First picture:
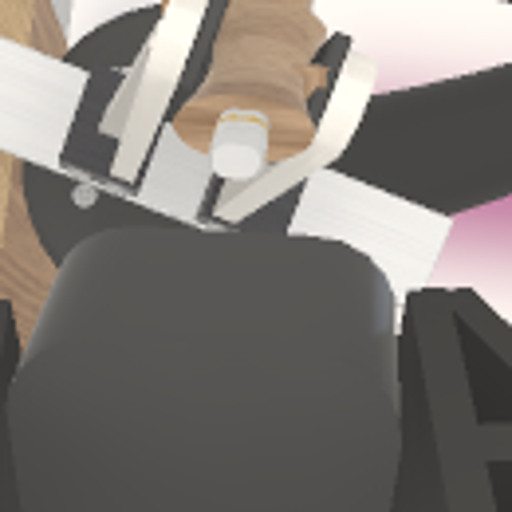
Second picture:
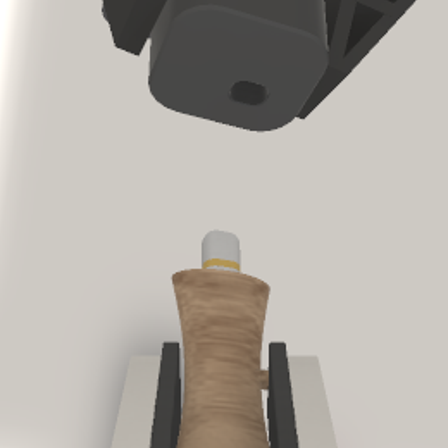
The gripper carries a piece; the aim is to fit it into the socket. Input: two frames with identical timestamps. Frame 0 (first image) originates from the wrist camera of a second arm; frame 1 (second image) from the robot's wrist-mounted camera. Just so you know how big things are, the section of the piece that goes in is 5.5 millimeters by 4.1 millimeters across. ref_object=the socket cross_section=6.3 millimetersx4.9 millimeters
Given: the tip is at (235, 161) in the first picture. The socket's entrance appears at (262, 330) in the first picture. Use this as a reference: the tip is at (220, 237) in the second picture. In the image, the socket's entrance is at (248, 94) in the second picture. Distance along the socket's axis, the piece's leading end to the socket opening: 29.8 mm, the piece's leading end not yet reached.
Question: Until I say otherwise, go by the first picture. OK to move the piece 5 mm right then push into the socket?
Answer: Not yet. Roll the piece 2.6 deg clockwise, as seen from its back end. Then make that move, and slide it straight in.

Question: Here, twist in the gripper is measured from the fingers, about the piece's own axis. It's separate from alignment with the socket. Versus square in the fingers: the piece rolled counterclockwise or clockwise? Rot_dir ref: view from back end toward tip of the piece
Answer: Clockwise

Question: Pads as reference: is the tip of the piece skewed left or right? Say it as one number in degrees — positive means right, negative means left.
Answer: -0.9
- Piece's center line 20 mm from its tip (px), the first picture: (254, 86)
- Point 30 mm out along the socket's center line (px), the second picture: (251, 243)
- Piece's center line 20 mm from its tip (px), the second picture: (222, 357)
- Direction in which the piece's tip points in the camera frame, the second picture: [-0.02, -0.88, 0.47]
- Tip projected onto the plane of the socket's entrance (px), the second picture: (221, 88)
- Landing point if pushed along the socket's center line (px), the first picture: (202, 321)

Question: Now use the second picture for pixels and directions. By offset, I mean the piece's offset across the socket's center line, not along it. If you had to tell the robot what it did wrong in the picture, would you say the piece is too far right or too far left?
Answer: I'd say it's too far left.

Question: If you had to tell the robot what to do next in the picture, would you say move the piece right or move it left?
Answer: I'd say move it right.
